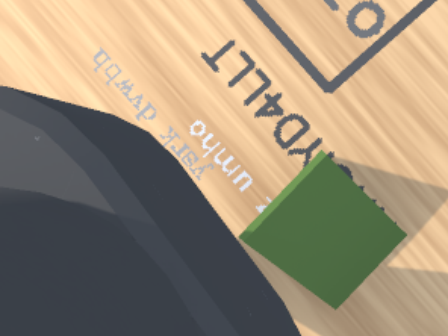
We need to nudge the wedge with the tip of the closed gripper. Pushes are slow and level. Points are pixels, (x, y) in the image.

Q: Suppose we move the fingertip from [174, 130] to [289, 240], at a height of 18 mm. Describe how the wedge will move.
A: It slides, and turns counterclockwise by about 25° (seen from above).
